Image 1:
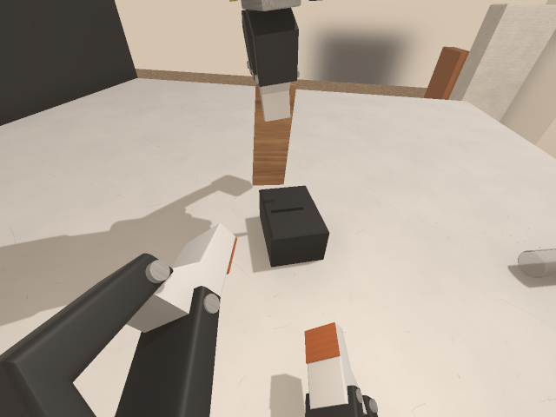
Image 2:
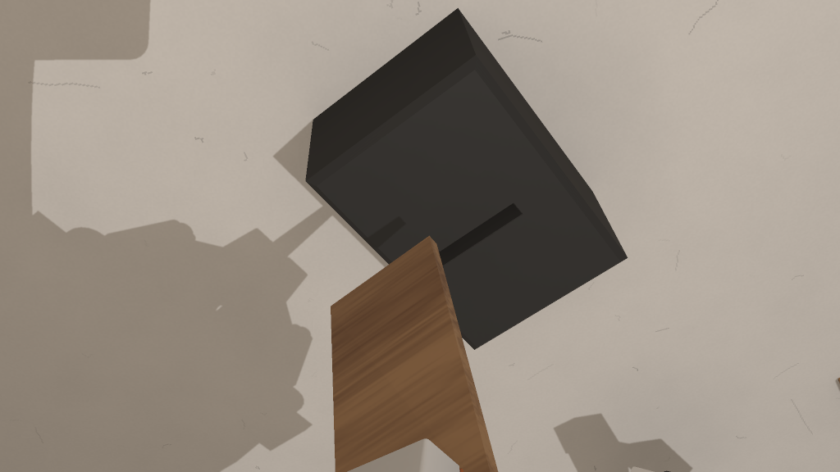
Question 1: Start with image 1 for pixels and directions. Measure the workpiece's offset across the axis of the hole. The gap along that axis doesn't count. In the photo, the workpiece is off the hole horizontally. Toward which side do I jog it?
The right side

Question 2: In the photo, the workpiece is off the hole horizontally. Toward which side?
The left side

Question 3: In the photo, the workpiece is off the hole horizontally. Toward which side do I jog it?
The right side

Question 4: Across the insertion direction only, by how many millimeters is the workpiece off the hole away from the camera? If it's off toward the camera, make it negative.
+12 mm

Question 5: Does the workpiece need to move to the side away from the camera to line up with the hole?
No

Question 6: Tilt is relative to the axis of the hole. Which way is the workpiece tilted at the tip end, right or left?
Left
